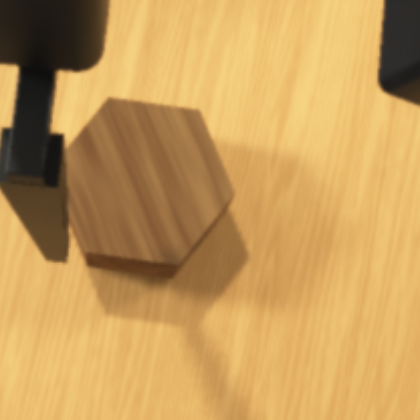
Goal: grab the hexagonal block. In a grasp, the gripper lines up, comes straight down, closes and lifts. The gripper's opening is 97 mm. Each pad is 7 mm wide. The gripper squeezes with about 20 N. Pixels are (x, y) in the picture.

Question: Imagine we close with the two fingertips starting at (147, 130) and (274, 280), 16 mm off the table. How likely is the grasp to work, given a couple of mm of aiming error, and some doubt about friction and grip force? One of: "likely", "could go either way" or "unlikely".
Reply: unlikely
